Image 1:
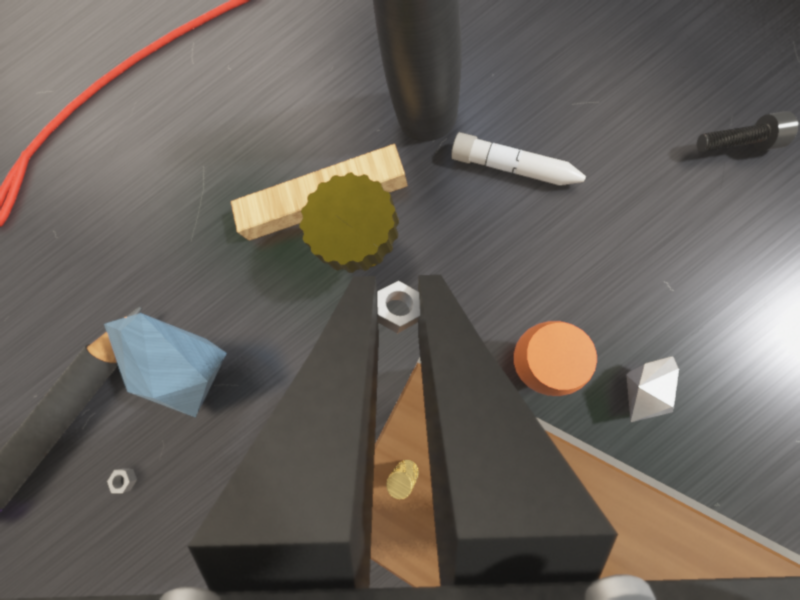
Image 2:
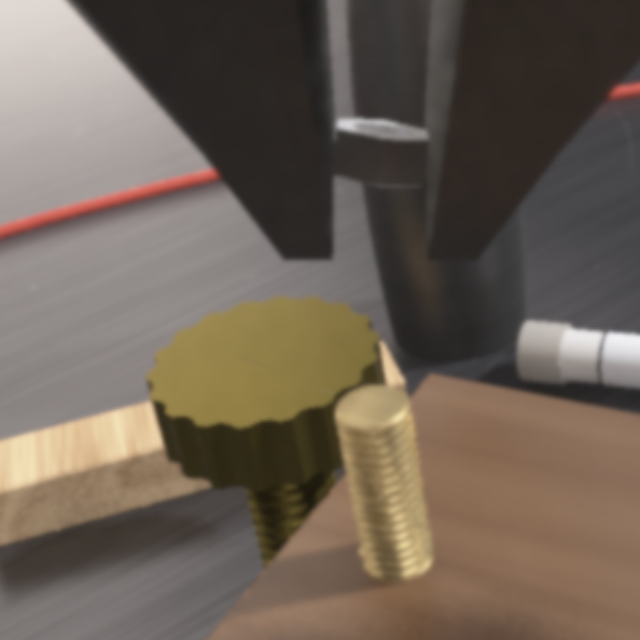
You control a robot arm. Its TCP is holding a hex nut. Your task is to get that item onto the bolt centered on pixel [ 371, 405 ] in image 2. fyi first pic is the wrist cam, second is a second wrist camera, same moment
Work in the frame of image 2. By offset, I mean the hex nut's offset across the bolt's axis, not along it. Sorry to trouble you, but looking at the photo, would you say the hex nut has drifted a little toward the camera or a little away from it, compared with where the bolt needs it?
away

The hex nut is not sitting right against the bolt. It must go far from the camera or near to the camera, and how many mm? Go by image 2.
Near to the camera, by 38.6 mm.

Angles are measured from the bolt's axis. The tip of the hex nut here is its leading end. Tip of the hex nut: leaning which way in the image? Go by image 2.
Left

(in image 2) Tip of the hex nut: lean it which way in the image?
Right

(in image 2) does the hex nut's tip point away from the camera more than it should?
no

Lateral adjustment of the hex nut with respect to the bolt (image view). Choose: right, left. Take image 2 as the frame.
Left
